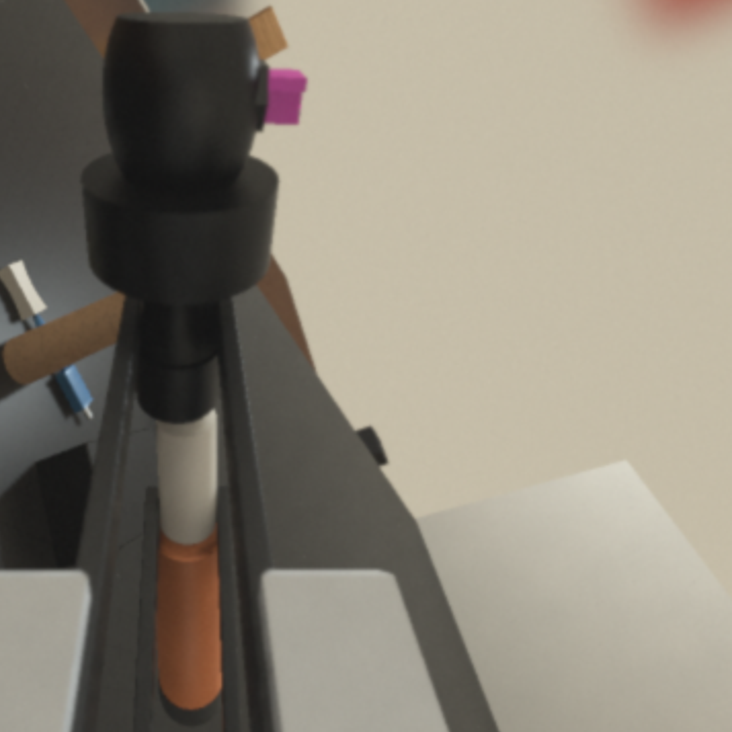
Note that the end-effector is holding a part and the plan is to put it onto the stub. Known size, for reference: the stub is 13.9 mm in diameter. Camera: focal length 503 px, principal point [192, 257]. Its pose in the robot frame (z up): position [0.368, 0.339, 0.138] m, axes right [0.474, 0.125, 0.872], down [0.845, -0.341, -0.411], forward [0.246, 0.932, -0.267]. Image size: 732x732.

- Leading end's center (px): [177, 392]
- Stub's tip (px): [185, 409]
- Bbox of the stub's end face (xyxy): [163, 396, 207, 424]
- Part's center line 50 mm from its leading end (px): [180, 180]
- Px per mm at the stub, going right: 4.4
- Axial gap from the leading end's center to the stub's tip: 5 mm
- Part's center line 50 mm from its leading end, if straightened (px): [171, 168]
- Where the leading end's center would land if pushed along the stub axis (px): [178, 413]

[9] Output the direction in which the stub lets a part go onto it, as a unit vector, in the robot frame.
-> [0.88, 0.00, -0.47]

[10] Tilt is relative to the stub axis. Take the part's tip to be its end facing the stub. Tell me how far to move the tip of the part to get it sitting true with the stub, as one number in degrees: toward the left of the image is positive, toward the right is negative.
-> -2°

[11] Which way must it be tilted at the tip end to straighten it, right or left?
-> right

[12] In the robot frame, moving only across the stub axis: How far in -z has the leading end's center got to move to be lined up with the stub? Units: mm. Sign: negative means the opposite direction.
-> -1

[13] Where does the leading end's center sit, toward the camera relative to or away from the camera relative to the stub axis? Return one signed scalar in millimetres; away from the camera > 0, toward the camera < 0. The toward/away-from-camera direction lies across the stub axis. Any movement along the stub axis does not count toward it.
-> -1

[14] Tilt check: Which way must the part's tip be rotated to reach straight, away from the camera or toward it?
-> The tip must be rotated 10° toward the camera.

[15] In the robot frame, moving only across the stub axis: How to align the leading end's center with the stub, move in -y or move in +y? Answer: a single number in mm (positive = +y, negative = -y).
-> 1

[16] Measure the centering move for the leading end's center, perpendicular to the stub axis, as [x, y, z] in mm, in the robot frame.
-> [0.7, 1.3, 1.4]

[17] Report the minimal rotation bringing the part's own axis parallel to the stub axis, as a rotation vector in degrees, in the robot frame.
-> [-4, -3, -8]
